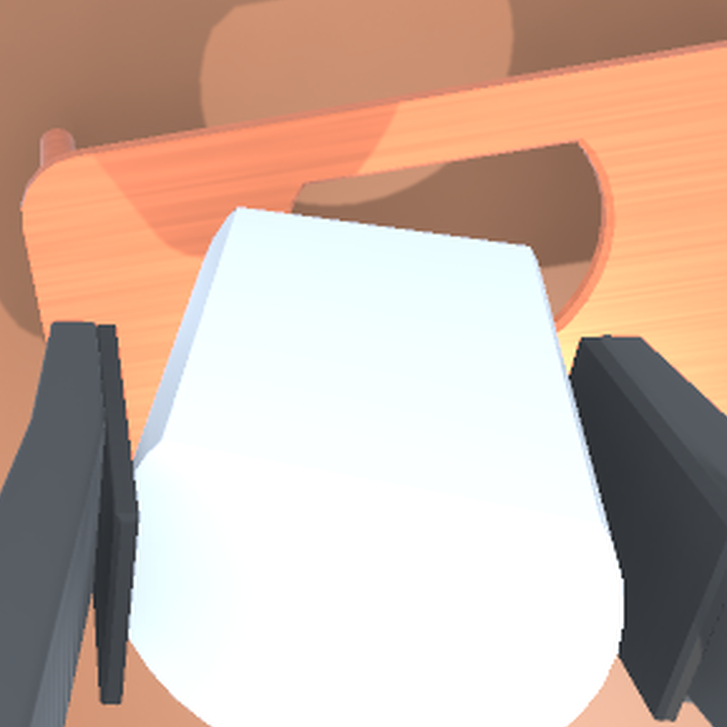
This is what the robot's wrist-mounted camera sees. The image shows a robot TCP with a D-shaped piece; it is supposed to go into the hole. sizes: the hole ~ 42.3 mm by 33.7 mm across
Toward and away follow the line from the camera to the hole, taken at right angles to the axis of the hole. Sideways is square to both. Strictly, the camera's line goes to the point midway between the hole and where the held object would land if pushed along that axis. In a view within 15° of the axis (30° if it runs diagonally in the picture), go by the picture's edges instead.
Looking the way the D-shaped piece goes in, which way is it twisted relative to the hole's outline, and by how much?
Clockwise, 12°

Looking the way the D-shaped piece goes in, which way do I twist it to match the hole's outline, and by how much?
Counterclockwise, 12°

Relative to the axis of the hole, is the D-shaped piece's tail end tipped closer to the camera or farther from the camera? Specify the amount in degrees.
Closer, 12°

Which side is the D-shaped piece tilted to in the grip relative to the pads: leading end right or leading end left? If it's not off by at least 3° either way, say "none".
Right

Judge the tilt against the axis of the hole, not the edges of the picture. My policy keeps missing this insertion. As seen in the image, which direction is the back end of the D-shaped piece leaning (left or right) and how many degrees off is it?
Left, 11 degrees

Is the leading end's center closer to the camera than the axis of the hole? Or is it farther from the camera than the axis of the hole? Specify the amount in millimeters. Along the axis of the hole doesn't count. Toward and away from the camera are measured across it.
Closer, 8 mm

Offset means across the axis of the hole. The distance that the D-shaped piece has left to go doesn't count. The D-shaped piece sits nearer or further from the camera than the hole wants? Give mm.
Nearer, 8 mm.

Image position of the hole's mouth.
(442, 251)

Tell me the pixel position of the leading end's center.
(363, 313)

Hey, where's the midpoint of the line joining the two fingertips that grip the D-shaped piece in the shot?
(330, 415)

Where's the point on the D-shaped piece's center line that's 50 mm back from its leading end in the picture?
(349, 579)

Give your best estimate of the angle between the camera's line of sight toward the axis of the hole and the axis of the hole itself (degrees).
34°

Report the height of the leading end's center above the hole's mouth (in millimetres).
16 mm

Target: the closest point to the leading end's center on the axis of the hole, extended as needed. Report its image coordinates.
(484, 314)

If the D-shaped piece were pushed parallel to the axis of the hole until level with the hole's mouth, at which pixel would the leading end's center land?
(332, 249)

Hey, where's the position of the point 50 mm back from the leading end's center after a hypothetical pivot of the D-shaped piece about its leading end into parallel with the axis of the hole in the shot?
(516, 626)
